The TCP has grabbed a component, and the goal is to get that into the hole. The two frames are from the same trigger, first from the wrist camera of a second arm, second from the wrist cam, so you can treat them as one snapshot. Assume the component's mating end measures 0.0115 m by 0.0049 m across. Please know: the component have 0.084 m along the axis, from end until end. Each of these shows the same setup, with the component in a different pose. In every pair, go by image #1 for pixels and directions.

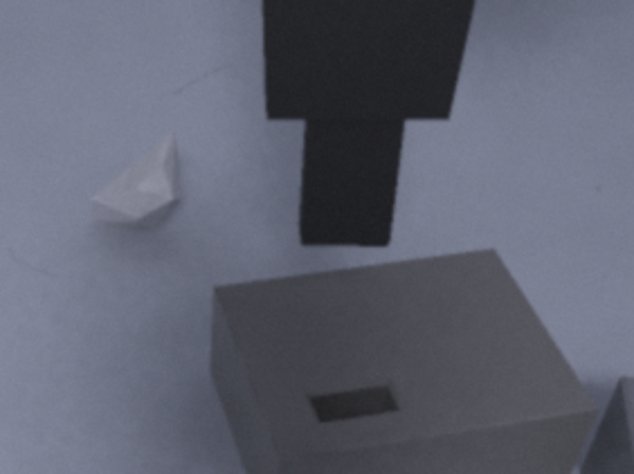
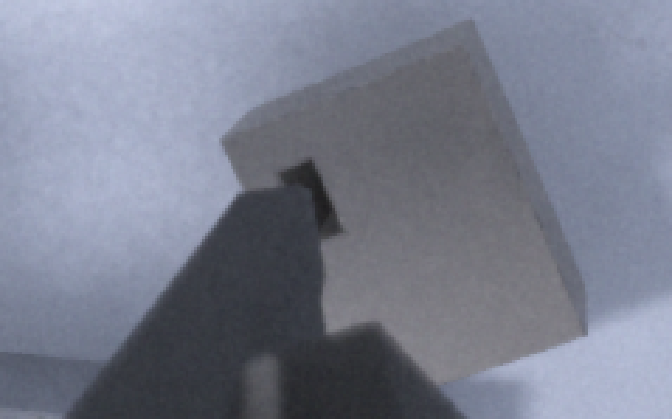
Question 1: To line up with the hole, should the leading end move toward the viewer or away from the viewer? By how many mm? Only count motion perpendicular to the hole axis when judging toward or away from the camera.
3.8 mm toward
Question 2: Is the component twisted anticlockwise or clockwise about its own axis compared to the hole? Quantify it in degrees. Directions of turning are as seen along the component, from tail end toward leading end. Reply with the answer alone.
14° clockwise

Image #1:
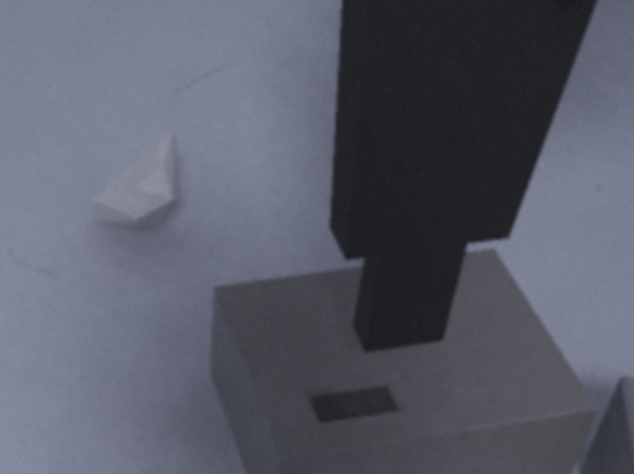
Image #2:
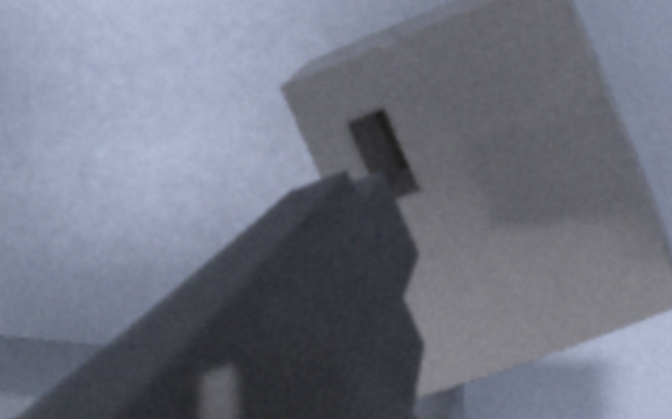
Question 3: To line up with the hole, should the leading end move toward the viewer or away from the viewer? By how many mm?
2.1 mm toward
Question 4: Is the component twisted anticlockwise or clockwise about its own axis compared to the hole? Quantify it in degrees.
0°

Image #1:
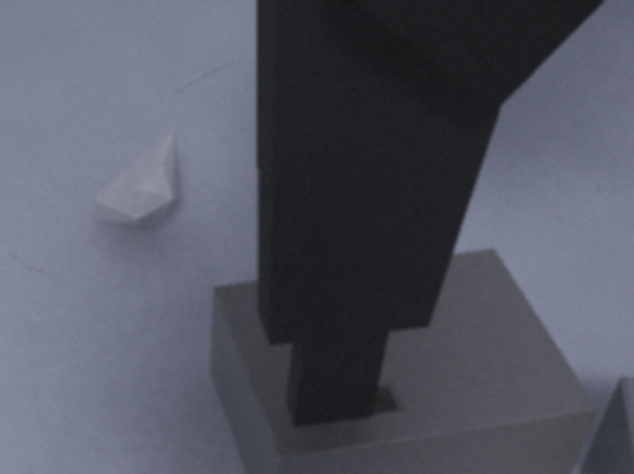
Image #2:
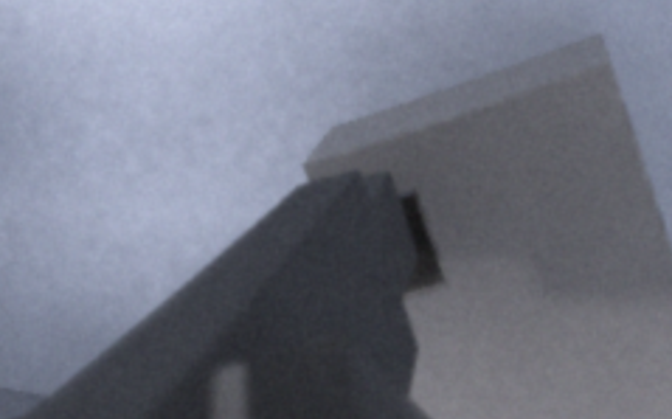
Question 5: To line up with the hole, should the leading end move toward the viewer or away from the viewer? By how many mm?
3.1 mm away
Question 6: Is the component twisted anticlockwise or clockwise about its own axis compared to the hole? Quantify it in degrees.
2° clockwise

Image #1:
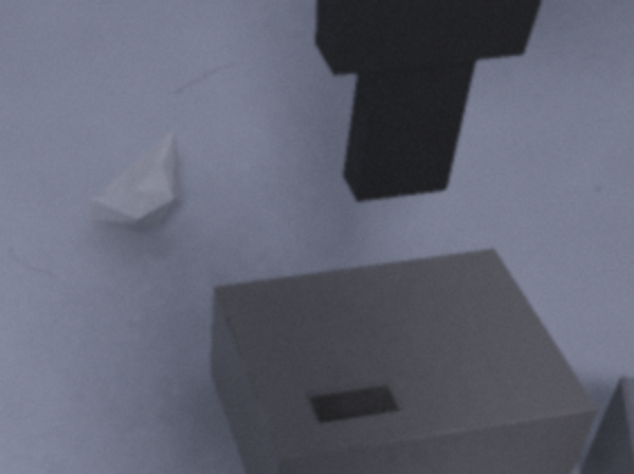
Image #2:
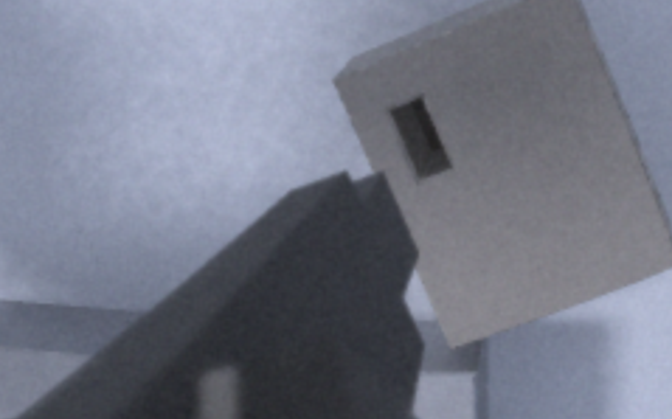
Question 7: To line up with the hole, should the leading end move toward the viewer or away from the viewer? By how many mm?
0.0 mm
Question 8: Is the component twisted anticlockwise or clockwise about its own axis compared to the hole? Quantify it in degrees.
0°

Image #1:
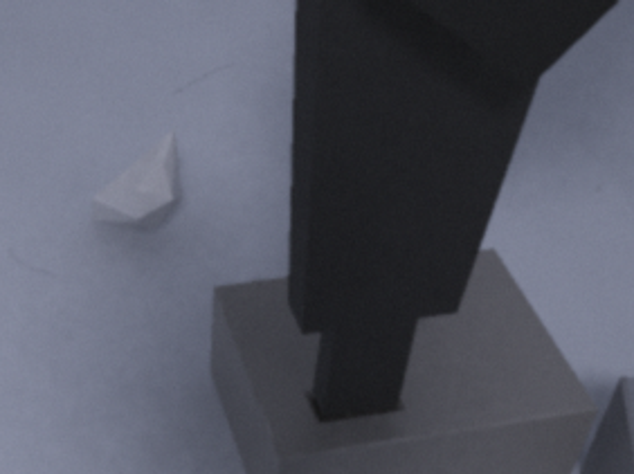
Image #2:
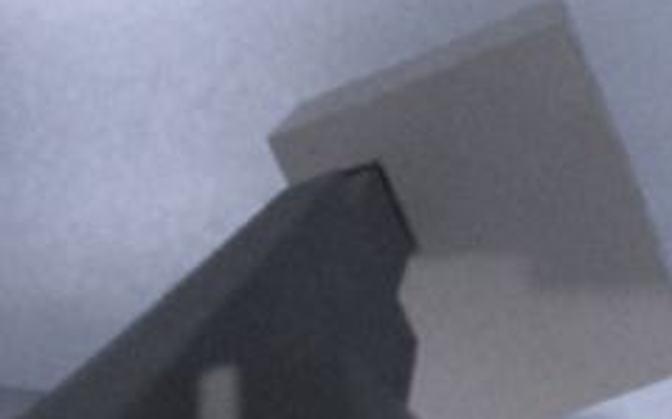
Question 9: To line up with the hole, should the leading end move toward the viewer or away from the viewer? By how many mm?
0.0 mm
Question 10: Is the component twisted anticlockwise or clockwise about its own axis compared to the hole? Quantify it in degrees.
0°
